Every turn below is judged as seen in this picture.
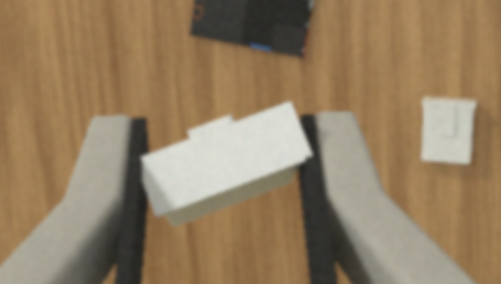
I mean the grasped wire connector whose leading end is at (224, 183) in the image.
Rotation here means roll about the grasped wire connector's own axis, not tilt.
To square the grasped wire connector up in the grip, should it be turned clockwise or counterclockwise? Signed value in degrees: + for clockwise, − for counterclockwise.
+20
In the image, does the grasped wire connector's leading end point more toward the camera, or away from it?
away
